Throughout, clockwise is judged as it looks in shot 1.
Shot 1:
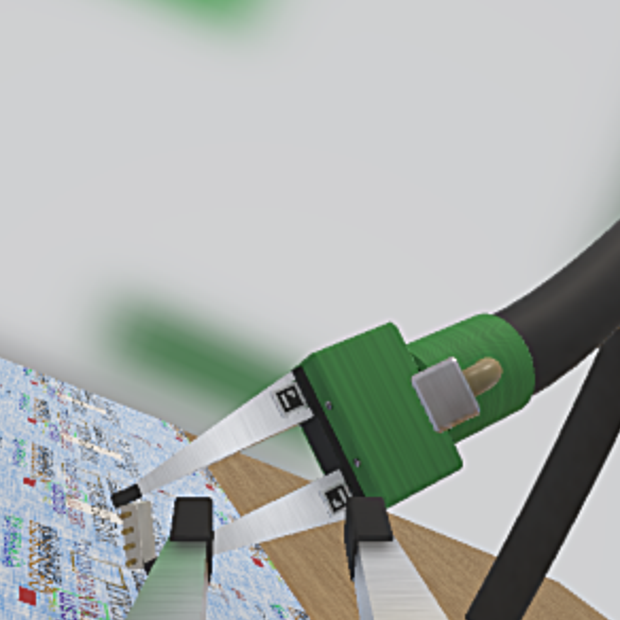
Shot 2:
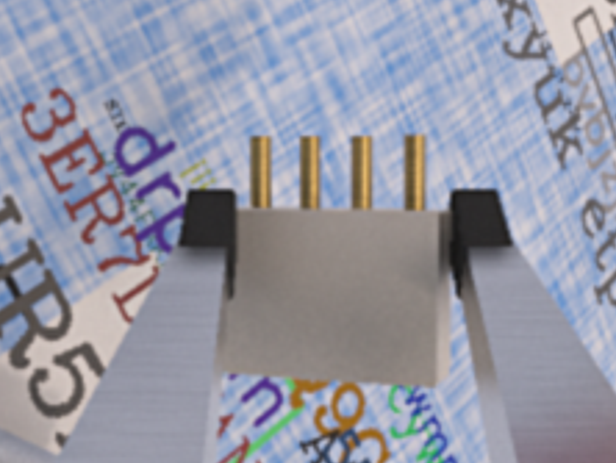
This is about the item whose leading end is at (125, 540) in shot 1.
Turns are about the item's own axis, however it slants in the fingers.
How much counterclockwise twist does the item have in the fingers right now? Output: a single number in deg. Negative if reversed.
-20
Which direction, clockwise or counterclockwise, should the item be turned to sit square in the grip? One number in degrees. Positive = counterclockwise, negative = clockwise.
20
